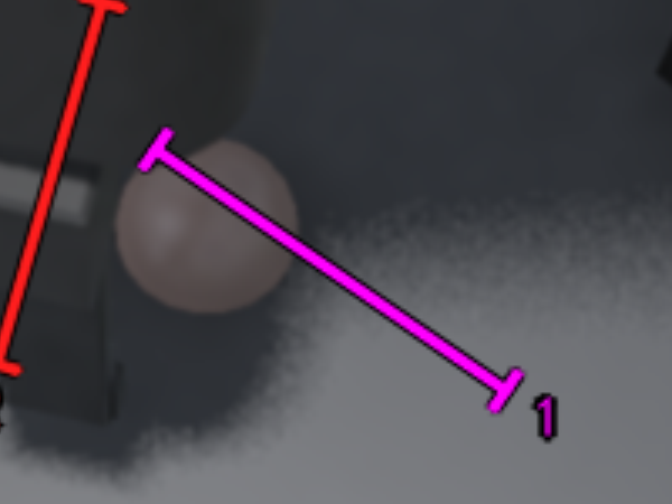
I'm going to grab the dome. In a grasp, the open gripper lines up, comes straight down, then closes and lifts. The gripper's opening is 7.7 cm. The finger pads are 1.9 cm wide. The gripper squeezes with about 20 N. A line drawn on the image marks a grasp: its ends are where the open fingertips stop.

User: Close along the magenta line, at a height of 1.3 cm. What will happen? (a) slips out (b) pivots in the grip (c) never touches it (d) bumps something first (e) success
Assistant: a
